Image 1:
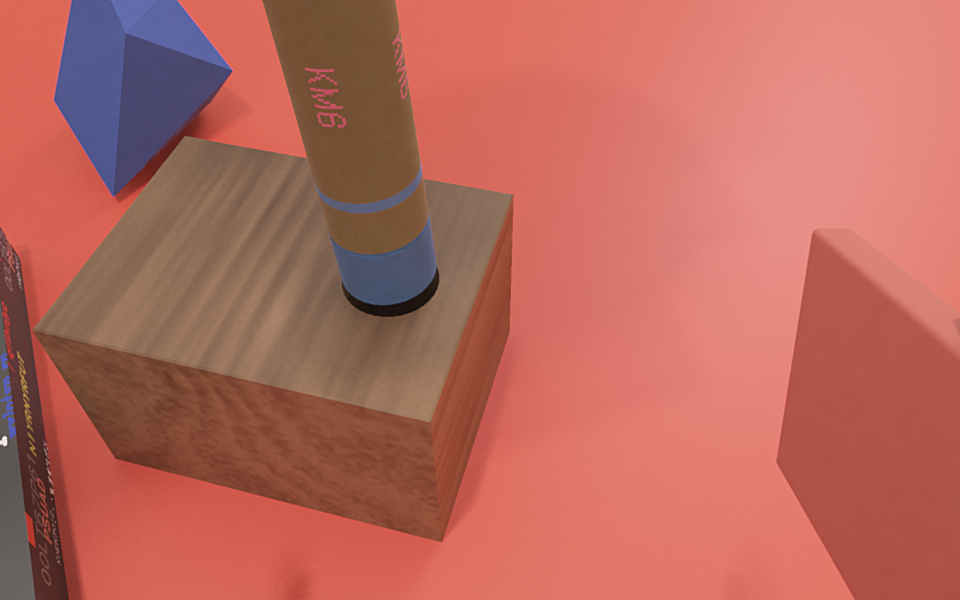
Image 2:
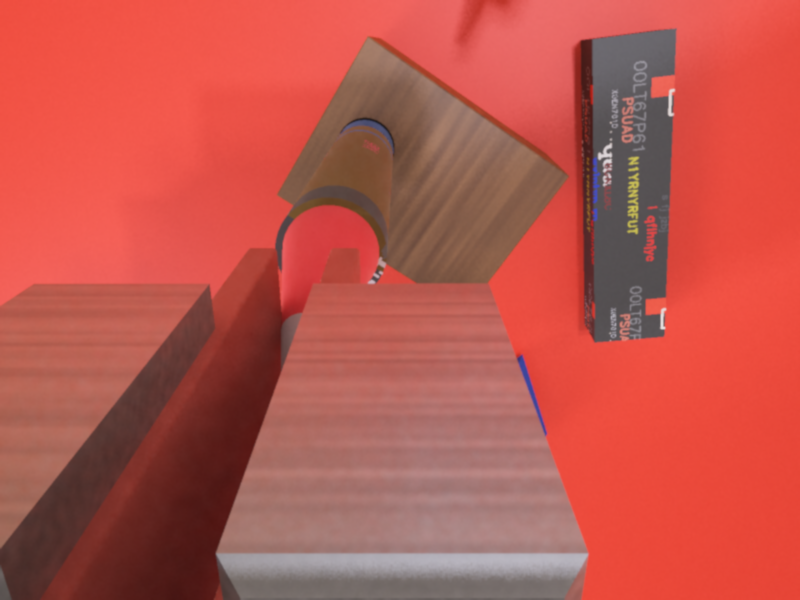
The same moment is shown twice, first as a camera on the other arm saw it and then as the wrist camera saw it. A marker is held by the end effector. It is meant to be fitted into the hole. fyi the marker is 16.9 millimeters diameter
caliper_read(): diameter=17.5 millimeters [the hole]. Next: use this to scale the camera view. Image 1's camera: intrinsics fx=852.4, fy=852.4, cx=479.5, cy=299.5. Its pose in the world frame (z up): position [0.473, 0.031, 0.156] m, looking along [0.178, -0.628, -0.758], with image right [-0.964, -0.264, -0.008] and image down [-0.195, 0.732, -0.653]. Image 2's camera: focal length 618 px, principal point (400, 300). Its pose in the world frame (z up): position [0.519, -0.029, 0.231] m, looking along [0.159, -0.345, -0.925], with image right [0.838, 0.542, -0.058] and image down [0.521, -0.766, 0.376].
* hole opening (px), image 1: (390, 279)
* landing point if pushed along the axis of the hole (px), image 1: (390, 279)
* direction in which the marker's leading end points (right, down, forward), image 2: [0.00, -0.38, 0.92]
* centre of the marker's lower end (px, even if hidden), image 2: (365, 149)
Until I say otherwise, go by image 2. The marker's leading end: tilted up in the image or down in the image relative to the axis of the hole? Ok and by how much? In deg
up, 0.5 degrees
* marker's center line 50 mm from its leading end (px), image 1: (334, 19)
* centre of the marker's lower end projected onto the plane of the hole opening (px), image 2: (365, 148)
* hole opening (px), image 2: (365, 147)
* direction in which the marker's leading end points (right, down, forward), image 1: [0.07, 0.64, 0.76]
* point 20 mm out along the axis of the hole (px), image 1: (380, 196)
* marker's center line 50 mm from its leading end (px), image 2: (353, 184)
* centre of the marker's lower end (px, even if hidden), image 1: (389, 271)
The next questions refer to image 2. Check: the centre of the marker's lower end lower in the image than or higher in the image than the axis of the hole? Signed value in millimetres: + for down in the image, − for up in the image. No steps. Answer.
0.1
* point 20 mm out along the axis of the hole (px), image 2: (357, 158)
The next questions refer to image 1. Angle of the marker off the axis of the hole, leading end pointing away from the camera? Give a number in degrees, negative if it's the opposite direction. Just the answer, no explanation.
0.0
